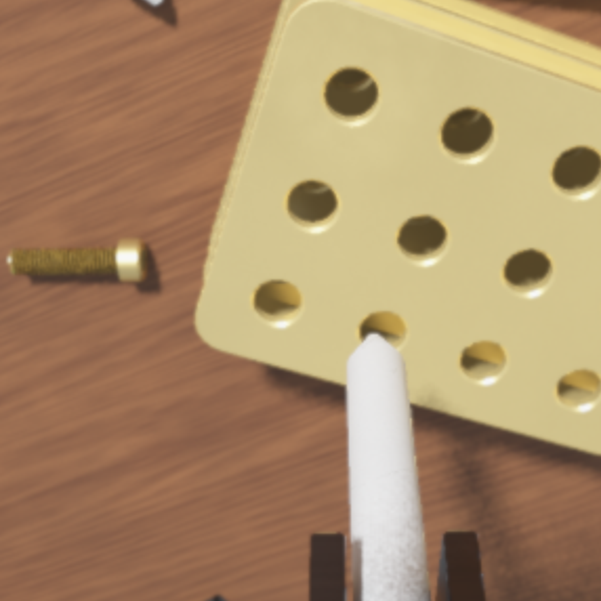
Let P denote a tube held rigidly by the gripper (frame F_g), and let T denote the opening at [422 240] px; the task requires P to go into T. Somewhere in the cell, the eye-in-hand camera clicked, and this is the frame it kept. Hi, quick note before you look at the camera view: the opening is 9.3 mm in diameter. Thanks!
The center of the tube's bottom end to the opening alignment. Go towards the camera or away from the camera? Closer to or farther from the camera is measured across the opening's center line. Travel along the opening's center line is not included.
away
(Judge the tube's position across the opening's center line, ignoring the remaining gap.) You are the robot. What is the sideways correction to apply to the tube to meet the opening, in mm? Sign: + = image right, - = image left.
+10.1 mm
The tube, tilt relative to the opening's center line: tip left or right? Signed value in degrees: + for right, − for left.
0
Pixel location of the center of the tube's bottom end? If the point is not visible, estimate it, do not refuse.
(374, 339)
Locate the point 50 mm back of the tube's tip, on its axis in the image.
(390, 571)
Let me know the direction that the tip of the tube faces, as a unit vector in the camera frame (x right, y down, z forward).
[-0.03, -0.57, 0.82]
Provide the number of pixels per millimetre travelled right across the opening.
5.4
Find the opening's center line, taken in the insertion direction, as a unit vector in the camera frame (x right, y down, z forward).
[-0.03, -0.57, 0.82]
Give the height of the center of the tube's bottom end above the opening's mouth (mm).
35.7 mm
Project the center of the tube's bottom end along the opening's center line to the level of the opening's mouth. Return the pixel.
(367, 235)
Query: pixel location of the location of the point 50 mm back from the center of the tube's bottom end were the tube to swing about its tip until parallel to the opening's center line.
(390, 570)
